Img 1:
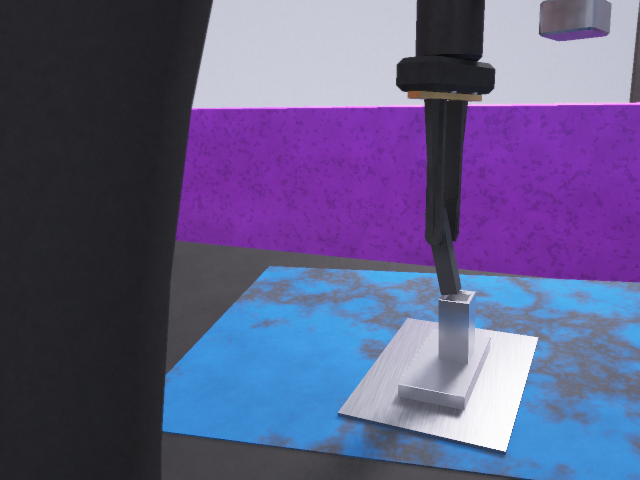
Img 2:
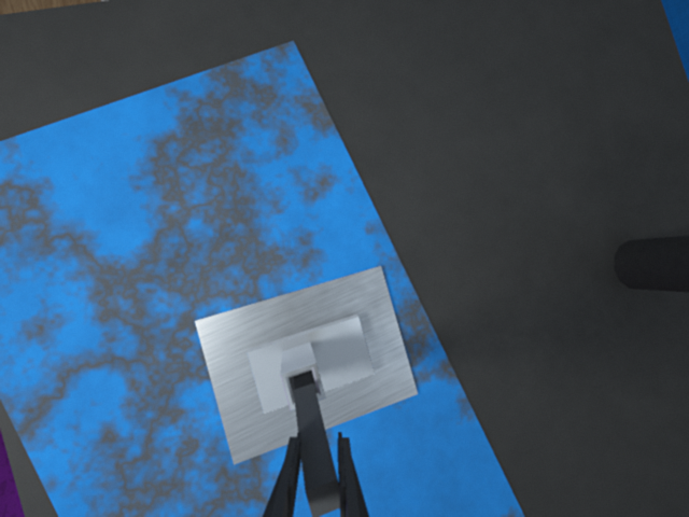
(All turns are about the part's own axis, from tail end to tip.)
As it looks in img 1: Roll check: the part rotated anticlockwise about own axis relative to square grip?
Yes
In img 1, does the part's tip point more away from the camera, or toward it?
Away
